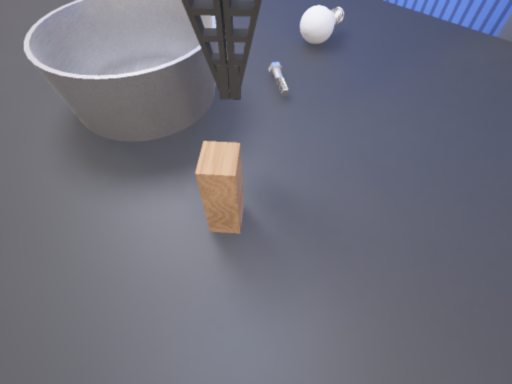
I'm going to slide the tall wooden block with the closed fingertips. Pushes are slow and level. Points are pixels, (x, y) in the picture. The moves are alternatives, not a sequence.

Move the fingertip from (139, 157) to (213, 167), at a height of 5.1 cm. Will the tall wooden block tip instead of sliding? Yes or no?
Yes

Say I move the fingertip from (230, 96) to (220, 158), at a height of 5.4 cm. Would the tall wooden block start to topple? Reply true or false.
true
